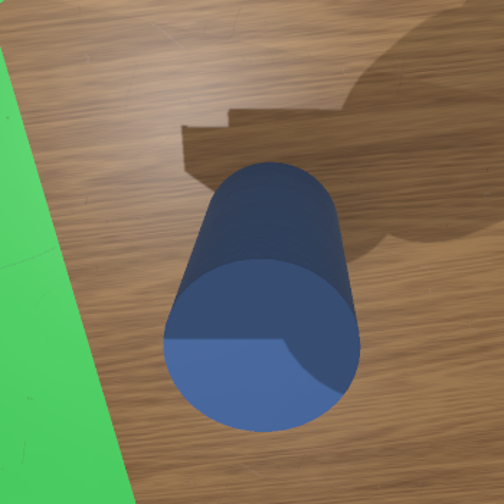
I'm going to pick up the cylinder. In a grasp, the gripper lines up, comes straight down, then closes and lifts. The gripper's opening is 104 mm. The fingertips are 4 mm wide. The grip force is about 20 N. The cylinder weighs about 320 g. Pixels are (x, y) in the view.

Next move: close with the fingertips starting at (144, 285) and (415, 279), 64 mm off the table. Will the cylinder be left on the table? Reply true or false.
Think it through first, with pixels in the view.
Way in: clear.
The fingers overlap it by 54 mm from their tips.
Width at the pads: 62 mm
Once gripped, the pads press on it head-on.
Weight: about 320 g
Center of mass: (268, 278), 3 mm horizontally from the middle of where it's gripped
The pads can hold that.
Answer: false
